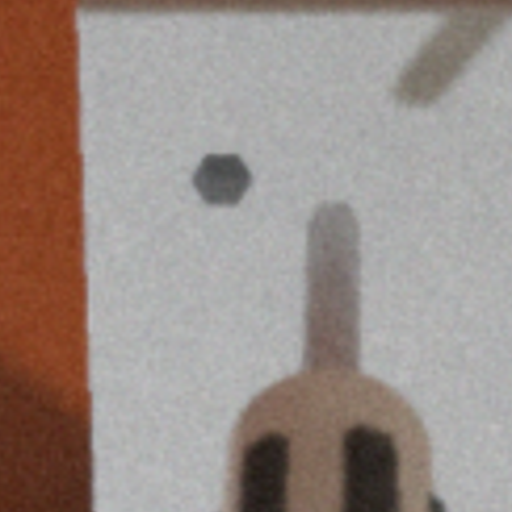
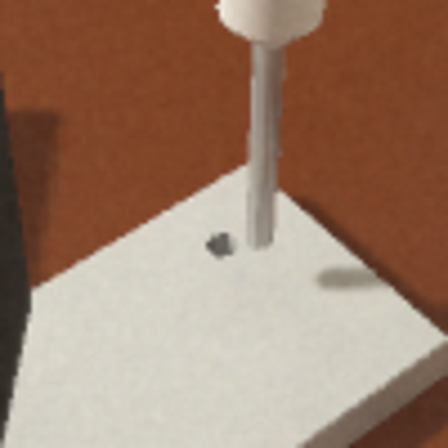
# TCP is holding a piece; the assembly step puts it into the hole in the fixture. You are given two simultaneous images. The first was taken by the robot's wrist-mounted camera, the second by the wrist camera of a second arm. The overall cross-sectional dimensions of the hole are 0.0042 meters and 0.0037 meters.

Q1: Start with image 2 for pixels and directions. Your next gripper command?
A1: Swing the piece's back end 3° left and 5° to the near side, pivoting on its tip. Shift the piece 4.5 mm left and 5.4 mm to the far side. Then push it straight in.
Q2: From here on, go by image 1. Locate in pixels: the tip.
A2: (333, 222)
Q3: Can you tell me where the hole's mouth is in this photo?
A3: (222, 179)
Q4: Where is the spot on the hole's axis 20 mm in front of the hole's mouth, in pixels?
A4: (223, 334)
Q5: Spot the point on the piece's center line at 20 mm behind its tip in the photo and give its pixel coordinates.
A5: (330, 357)
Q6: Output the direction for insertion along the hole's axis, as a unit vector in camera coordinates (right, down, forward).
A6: [0.00, -0.68, 0.73]
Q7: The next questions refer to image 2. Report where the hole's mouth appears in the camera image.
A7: (222, 245)
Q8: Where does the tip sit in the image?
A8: (259, 242)
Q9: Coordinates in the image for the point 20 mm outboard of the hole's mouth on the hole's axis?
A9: (217, 128)
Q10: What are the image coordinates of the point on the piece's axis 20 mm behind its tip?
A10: (266, 108)
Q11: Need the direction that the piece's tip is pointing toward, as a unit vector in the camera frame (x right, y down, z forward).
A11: [-0.06, 0.81, 0.59]
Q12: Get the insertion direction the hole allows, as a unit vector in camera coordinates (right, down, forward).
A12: [-0.01, 0.75, 0.67]
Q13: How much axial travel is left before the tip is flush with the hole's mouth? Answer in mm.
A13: 6.5 mm
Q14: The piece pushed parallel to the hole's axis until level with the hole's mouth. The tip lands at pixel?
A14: (260, 278)
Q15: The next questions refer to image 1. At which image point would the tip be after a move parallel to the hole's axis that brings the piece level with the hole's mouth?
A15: (330, 175)
